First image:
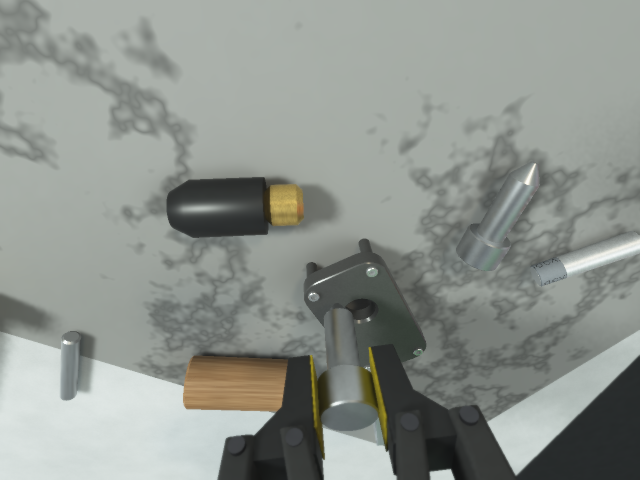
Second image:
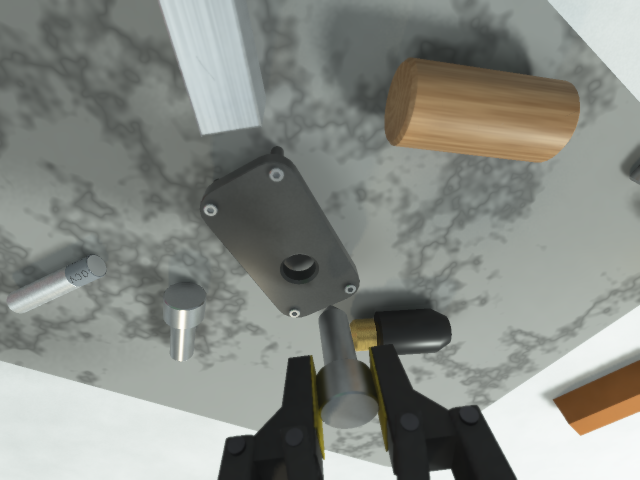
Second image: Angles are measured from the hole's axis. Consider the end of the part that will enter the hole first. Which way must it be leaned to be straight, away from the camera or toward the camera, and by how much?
Toward the camera, 2°

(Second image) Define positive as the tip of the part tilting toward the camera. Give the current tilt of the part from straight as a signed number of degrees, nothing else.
-2

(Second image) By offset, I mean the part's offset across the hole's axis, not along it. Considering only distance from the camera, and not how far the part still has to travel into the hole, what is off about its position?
It is too far from the camera

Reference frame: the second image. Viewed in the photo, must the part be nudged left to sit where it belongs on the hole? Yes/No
Yes
